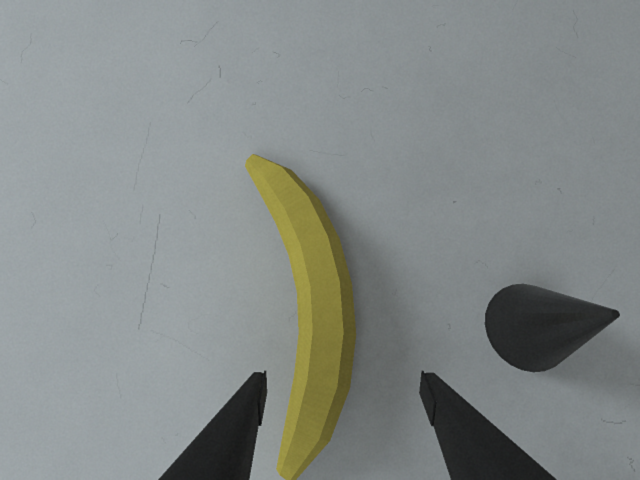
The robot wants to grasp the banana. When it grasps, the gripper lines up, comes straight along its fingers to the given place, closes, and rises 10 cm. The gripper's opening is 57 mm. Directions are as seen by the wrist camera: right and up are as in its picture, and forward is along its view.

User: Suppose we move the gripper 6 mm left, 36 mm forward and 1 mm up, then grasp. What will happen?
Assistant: It's held firmly, and lifts cleanly.

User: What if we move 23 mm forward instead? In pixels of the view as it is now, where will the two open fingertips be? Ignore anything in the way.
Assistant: [274, 361] and [406, 362]

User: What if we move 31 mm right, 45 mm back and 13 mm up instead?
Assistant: [364, 394] and [587, 395]
